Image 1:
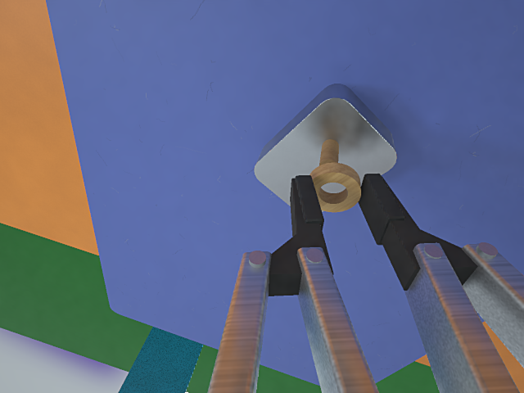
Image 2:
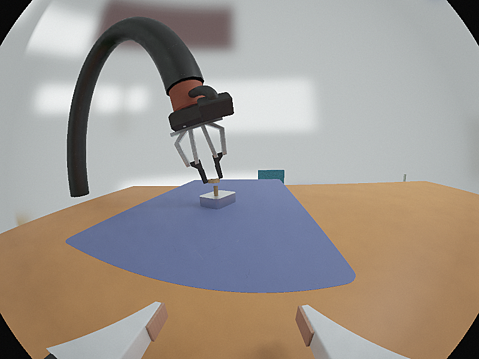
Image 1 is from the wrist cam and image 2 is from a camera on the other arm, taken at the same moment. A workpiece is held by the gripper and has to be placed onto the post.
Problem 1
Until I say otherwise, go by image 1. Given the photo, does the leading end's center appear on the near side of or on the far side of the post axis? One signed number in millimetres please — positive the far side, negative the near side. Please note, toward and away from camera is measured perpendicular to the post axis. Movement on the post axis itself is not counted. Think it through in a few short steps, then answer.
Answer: Image 1: leading end at (333, 183), post at (328, 167)
Image 2: leading end at (213, 182), post at (215, 186)
Let g be the gap along the axis, d the offset away from image 1's camera, and s the offset to the right in image 1
s ≈ 2.4 mm
In image 1 it looks 5.9 mm out along the axis: 0.55 g + 0.84 d - 0.02 s = 5.9
In image 2 it looks 5.8 mm out along the axis: 0.98 g + 0.18 d - 0.02 s = 5.8
Solving: g = 5.3 mm, d = 3.6 mm
So: 3.6
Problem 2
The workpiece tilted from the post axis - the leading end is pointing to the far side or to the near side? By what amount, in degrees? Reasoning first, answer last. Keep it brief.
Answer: Leading end at (333, 183)
10 mm back along its center line: (332, 200)
If it were straight, that would be at (332, 199)
The difference has a component of 1.3 px to the far side
At about 2.11 px/mm, that's 1.3 / 2.11 = 0.6 mm
Its tail end leans asin(0.6 / 10) = 3° that way, so its leading end points to the near side
So: near side, 3 degrees
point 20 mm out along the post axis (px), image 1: (325, 198)
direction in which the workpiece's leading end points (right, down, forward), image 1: [0.20, -0.67, 0.71]
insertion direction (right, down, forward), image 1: [0.22, -0.62, 0.75]
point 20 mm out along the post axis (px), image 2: (215, 174)
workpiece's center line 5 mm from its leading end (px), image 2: (213, 179)
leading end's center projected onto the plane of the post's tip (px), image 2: (214, 185)
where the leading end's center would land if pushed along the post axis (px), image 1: (333, 175)
